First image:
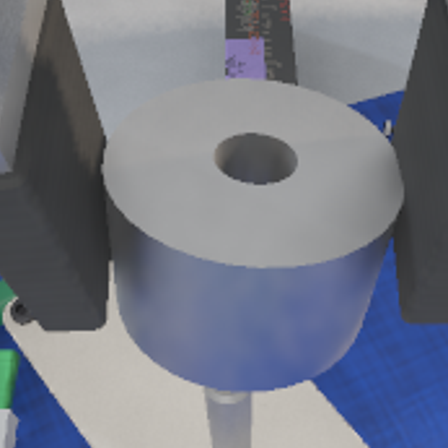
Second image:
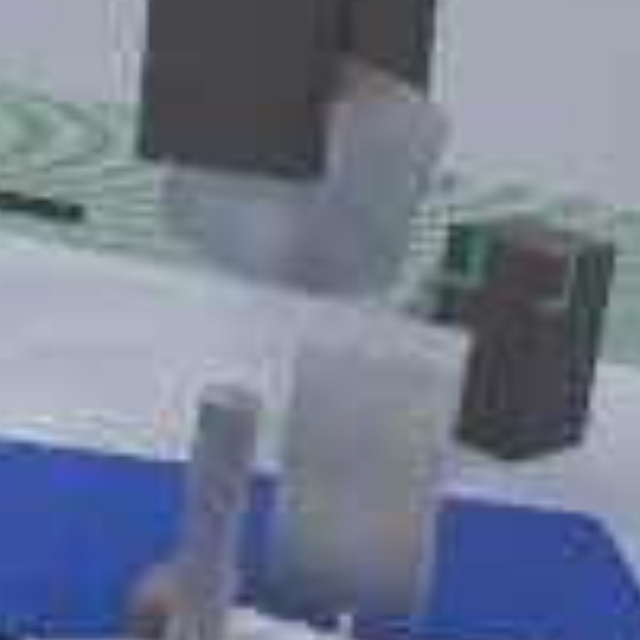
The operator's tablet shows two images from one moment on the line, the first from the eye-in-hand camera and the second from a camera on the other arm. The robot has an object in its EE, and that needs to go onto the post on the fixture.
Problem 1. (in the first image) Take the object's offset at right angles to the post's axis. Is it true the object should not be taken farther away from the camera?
Yes
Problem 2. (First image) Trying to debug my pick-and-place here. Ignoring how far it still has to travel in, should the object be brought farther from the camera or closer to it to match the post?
Closer
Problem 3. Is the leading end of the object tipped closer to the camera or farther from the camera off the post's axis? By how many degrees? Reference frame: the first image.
Closer, 11°
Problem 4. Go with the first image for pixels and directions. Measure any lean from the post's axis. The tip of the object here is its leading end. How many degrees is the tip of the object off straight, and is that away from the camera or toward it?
11°, toward the camera
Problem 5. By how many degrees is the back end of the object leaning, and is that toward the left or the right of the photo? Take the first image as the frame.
4°, toward the right.
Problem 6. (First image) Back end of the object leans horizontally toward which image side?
Right
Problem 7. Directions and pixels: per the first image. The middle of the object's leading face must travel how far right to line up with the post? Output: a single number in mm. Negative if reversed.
-2.2
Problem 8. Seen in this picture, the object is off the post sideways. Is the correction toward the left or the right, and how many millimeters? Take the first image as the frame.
Toward the left, 2.2 mm
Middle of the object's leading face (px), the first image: (241, 288)
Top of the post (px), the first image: (227, 377)
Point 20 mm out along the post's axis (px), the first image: (223, 313)
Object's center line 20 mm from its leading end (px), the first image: (255, 159)
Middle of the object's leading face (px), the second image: (277, 239)
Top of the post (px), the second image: (232, 390)
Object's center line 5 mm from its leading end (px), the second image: (289, 201)
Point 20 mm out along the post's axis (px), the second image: (257, 232)
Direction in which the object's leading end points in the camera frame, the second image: [-0.30, 0.92, 0.24]
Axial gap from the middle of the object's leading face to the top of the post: 20.2 mm
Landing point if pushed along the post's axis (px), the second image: (251, 401)
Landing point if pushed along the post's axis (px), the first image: (241, 356)
